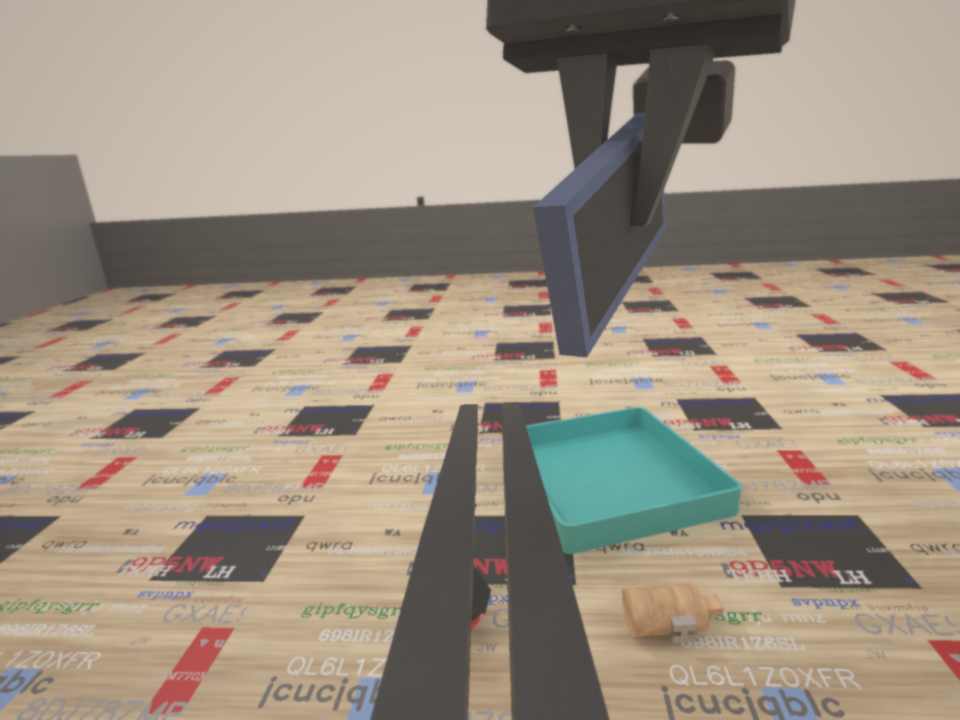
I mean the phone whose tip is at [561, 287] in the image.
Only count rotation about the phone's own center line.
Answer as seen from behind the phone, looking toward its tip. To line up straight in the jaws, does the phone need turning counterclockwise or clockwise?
Counterclockwise

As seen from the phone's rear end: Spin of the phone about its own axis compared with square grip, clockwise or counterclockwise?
Clockwise

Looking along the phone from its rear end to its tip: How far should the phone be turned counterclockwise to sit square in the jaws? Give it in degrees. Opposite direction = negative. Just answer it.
4.5

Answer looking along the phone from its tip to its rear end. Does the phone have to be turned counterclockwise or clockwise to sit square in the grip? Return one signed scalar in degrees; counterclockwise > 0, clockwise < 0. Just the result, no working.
-4.5
